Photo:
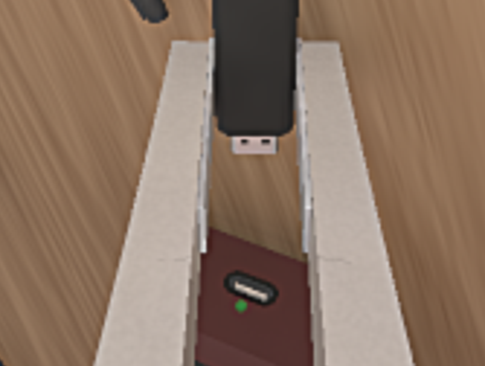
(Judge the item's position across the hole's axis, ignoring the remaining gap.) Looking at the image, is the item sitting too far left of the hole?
No
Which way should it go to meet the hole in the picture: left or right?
Left
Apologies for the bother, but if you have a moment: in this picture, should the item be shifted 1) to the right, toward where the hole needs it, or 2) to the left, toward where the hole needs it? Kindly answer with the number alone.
2
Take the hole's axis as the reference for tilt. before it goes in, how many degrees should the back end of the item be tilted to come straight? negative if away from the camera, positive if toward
-2°
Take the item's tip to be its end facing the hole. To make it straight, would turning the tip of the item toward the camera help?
Yes
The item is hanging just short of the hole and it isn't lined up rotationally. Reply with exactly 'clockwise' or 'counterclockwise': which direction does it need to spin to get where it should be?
clockwise
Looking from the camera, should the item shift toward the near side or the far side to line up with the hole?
Near side
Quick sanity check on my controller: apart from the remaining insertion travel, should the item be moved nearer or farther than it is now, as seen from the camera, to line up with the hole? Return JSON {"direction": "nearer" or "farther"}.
{"direction": "nearer"}
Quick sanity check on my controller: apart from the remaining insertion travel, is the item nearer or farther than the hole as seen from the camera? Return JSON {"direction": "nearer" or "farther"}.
{"direction": "farther"}
